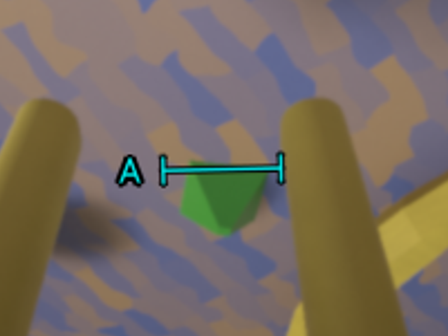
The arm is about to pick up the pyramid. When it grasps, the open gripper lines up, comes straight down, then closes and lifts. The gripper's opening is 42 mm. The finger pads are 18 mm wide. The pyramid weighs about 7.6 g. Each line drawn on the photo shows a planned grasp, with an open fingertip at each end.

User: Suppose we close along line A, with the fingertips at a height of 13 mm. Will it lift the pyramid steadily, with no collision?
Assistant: No.
